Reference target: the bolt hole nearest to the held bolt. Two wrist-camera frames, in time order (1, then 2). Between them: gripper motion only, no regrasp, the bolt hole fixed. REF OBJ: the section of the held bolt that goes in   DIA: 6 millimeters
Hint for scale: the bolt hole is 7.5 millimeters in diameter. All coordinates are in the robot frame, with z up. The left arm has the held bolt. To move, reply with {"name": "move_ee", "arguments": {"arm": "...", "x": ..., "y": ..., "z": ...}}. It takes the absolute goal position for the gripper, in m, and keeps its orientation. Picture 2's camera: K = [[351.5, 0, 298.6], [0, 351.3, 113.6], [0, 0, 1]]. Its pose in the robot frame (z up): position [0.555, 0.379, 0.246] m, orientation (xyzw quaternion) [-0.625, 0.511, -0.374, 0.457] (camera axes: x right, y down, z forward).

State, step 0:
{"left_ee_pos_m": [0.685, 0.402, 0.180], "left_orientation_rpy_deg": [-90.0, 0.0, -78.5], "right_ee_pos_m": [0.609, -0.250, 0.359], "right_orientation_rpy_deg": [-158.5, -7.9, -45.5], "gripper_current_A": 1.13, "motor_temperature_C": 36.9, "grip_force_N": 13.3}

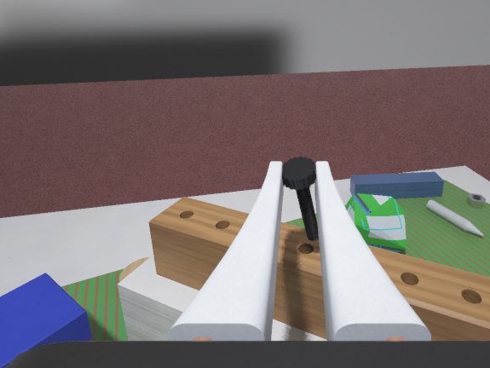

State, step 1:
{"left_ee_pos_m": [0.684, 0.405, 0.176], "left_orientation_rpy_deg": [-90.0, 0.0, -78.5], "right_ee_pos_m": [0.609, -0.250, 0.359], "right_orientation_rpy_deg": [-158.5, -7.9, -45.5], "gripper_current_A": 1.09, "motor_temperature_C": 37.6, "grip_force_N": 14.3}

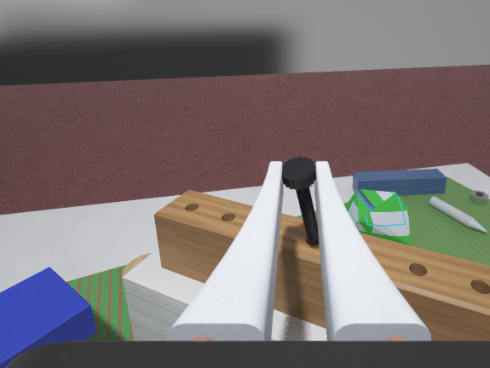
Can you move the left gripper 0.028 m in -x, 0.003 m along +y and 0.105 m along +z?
{"name": "move_ee", "arguments": {"arm": "left", "x": 0.656, "y": 0.408, "z": 0.281}}
